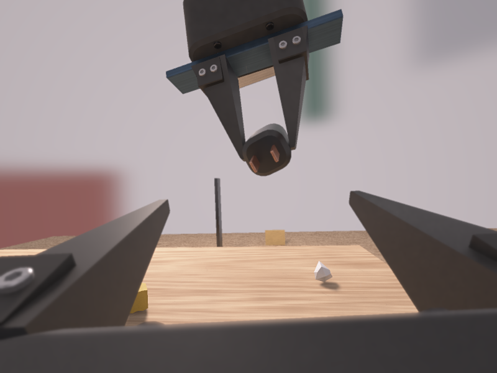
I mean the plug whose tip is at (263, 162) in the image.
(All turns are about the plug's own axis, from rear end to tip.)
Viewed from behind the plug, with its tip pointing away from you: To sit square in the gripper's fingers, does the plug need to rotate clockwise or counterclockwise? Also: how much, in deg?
14.1 degrees counterclockwise
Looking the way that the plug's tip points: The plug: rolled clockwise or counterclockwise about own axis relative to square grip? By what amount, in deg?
14.1 degrees clockwise
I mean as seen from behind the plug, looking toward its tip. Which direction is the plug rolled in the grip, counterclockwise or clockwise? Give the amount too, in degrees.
14.1 degrees clockwise
